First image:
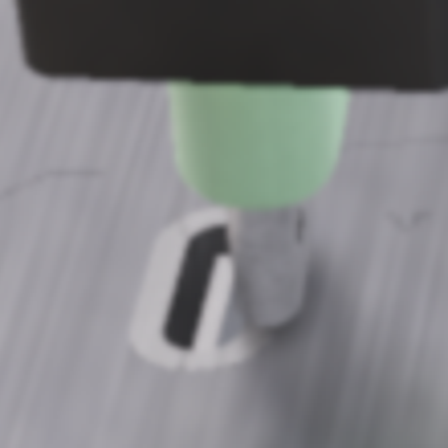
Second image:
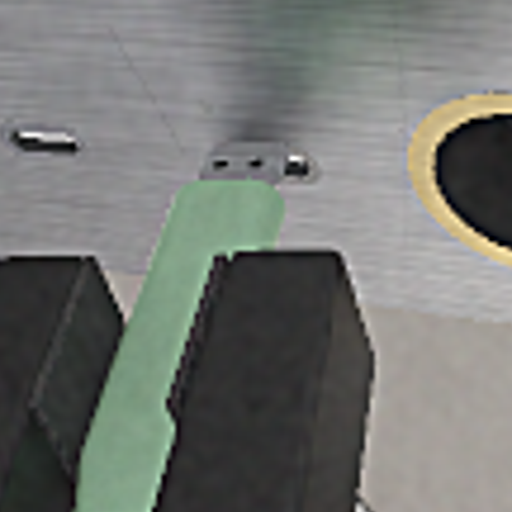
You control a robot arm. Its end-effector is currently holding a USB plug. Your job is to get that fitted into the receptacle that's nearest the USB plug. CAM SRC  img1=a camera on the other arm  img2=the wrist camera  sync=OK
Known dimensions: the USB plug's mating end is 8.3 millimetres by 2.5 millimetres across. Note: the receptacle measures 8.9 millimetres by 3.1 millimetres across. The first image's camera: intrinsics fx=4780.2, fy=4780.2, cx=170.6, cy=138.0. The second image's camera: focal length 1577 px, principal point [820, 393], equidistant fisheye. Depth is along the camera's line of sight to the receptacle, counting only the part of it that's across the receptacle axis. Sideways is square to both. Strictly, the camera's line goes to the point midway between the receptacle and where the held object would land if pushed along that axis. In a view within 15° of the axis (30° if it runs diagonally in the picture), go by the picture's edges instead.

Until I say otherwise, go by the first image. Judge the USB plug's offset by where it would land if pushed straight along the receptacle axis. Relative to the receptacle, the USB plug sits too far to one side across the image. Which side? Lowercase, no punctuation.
right
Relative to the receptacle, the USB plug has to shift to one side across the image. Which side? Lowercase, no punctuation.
left
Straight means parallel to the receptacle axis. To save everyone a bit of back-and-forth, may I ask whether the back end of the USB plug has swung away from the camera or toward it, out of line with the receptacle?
Toward
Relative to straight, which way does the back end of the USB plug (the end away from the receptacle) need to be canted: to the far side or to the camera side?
Far side
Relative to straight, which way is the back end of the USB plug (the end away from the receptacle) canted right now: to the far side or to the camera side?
Camera side
